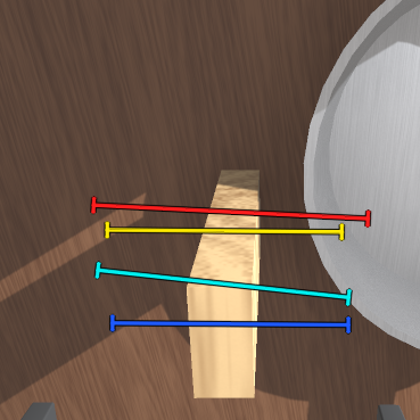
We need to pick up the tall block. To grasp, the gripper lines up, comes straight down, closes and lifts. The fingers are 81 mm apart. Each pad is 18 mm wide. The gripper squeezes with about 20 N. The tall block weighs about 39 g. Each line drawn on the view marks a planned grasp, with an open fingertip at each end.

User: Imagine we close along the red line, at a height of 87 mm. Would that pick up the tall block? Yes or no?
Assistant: No
